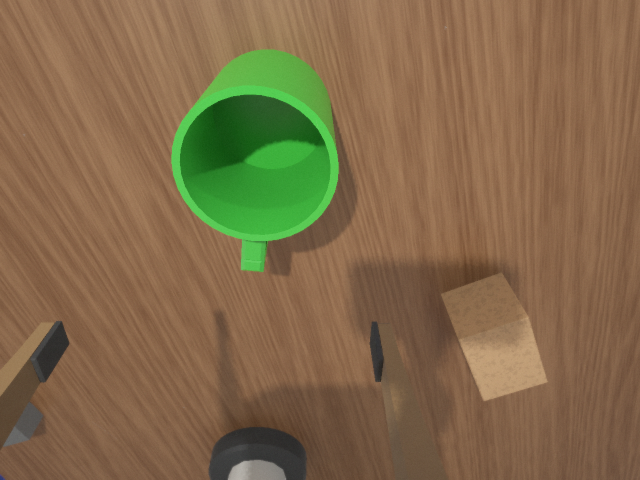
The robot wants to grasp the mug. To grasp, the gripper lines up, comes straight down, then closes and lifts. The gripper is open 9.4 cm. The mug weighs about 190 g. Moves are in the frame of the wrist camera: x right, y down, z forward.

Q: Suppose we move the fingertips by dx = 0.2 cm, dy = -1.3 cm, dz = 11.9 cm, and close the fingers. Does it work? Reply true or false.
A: false

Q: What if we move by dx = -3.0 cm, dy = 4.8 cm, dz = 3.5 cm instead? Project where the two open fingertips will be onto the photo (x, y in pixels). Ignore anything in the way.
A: [36, 438] and [282, 437]

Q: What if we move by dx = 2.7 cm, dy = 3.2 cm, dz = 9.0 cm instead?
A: [218, 360] and [405, 360]

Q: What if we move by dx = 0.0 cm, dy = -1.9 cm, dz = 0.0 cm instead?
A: [66, 270] and [370, 272]

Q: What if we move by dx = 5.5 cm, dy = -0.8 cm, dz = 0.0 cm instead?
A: [245, 305] and [546, 305]

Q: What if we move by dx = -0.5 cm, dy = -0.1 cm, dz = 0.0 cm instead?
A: [51, 328] and [355, 329]
